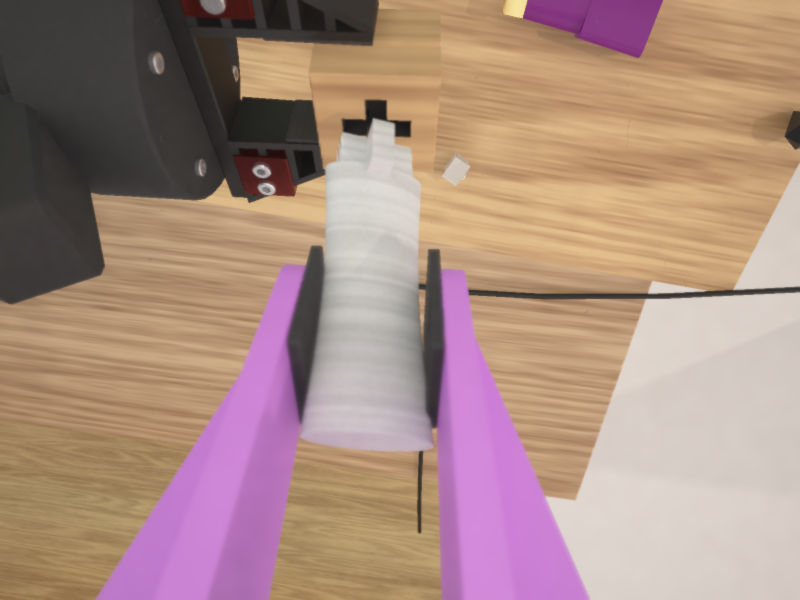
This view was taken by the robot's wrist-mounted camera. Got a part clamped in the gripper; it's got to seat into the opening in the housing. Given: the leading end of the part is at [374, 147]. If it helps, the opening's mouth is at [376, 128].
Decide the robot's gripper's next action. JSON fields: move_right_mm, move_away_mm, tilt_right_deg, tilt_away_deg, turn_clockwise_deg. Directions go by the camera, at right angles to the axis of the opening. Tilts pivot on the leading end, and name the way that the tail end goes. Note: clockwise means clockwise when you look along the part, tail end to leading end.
{"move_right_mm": 0.1, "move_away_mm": 2.0, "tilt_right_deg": -2, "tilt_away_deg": 3, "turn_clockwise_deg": -16}
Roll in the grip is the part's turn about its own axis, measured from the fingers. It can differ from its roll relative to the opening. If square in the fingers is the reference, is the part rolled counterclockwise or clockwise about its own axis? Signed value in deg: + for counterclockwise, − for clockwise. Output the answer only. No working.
-16
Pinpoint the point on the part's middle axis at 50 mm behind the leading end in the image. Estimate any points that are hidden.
[371, 316]
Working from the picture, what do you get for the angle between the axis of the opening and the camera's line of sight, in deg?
41°
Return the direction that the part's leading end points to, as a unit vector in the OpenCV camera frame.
[-0.02, -0.82, 0.57]
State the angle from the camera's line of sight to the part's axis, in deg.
40°
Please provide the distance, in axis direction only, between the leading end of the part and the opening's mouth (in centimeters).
0.95 cm
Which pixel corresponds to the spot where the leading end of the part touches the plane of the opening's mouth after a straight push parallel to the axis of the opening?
[376, 121]
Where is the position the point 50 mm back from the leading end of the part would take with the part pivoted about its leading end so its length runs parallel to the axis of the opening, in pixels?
[361, 323]
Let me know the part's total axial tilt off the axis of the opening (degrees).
4°
